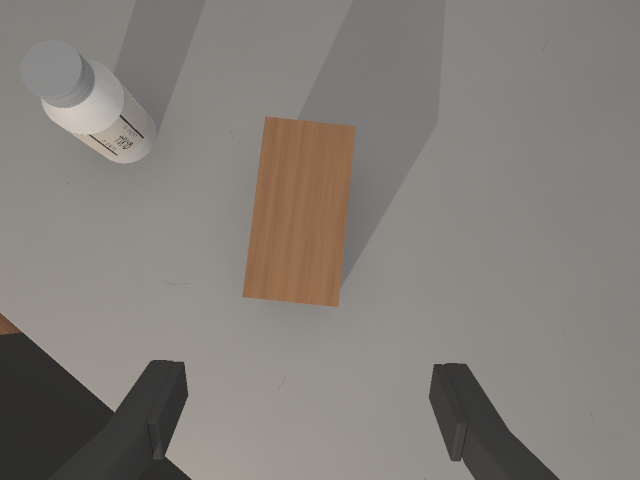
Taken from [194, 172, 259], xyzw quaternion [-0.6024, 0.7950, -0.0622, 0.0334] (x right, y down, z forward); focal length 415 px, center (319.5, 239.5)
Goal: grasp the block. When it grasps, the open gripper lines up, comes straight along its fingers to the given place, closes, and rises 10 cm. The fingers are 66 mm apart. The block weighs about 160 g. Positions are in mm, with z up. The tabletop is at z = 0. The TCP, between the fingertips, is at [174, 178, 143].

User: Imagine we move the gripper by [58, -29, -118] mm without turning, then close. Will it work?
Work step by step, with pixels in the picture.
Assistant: Open fingertips: [273, 223] and [388, 225]
Their height above the table: 25 mm
Way in: a finger hits the block at [245, 274].
Answer: No.

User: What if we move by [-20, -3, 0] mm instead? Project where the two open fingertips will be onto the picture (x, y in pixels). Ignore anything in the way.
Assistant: [215, 449] and [464, 451]

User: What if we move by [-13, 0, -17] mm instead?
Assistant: [213, 410] and [427, 412]

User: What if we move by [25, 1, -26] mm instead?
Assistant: [188, 290] and [383, 293]
